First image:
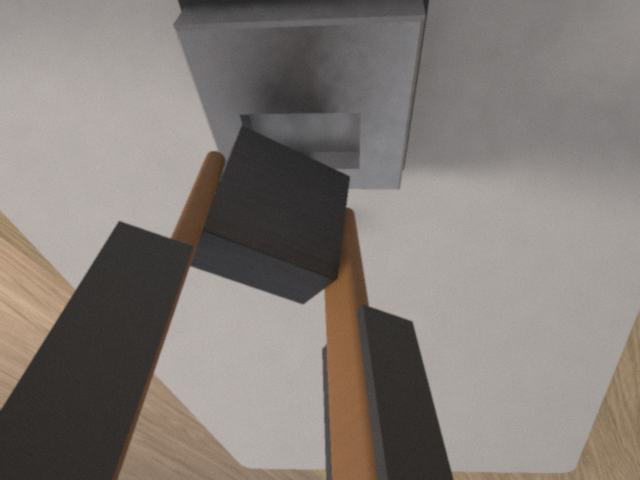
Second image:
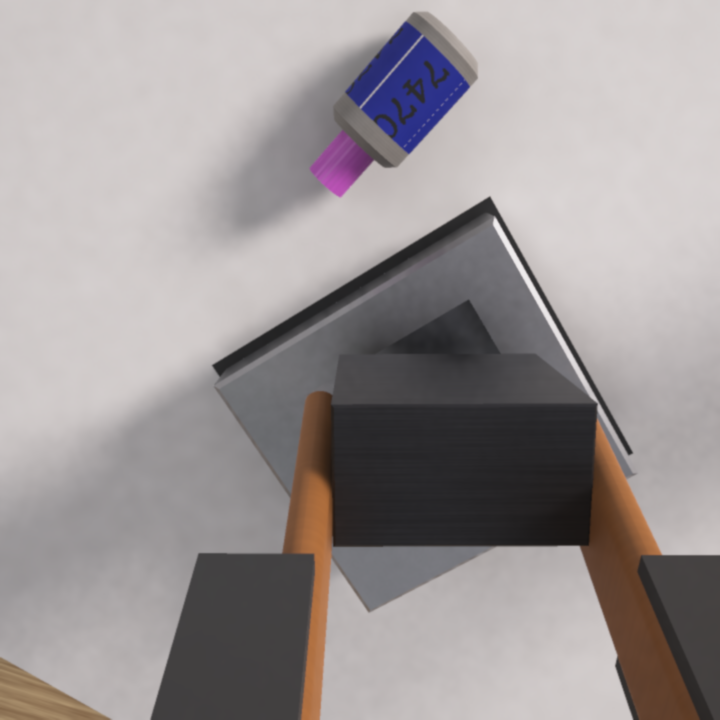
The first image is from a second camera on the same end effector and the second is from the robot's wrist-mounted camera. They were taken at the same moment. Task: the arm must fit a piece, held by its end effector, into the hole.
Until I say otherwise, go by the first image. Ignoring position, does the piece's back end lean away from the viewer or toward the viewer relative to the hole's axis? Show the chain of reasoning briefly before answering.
If it were straight, the piece would be seen about 44° from end-on
It's seen about 47° from end-on
Its back end leans 47 - 44 = 3° away from the viewer, so its leading end points toward the viewer
Answer: Away
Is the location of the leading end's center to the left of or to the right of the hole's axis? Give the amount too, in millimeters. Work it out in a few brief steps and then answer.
Leading end at (285, 171), hole at (302, 143)
Gap along the axis ≈ 16.8 mm
Pushed straight in, it lands at (290, 143)
Its miss has a component of 11.6 px to the left
Scale that way ≈ 2.42 px/mm
Offset = 11.6 / 2.42 = 4.8 mm
Answer: Left, 4.8 mm
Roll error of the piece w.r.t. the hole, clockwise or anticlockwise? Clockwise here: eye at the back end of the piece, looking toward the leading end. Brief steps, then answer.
Across its leading end, its midline runs from (233, 147) to (333, 192)
Matched to the hole, that would run from (233, 168) to (340, 173)
So it's rolled about 31° clockwise
Answer: Clockwise
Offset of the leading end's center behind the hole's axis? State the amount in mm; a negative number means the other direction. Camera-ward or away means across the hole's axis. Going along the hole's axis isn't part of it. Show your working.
The first image: leading end at (285, 171), hole at (302, 143)
The second image: leading end at (436, 408), hole at (414, 395)
Let g be the gap along the axis, d the offset away from the first image's camera, and s the offset to the right in the first image
s ≈ -4.8 mm
In the first image it looks 11.6 mm out along the axis: 0.64 g + 0.77 d + 0.02 s = 11.6
In the second image it looks 3.3 mm out along the axis: 0.3 g - 0.94 d + 0.15 s = 3.3
Solving: g = 16.9 mm, d = 1.1 mm
Answer: 1.1
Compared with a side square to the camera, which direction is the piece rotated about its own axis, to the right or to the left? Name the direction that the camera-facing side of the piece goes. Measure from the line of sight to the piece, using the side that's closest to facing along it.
Right
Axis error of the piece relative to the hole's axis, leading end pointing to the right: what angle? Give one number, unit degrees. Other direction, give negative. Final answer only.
3
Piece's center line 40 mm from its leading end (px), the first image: (263, 258)
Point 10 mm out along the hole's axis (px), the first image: (300, 159)
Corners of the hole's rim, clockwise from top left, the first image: (239, 114), (360, 112), (359, 169), (254, 168)
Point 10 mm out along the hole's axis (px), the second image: (416, 408)
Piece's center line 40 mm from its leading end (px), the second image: (458, 466)
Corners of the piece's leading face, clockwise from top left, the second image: (341, 356), (532, 355), (528, 458), (342, 459)
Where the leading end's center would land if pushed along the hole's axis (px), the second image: (431, 386)
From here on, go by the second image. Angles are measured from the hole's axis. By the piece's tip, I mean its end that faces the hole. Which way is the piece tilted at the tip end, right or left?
Left
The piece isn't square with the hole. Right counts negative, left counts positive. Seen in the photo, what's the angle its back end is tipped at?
-2°
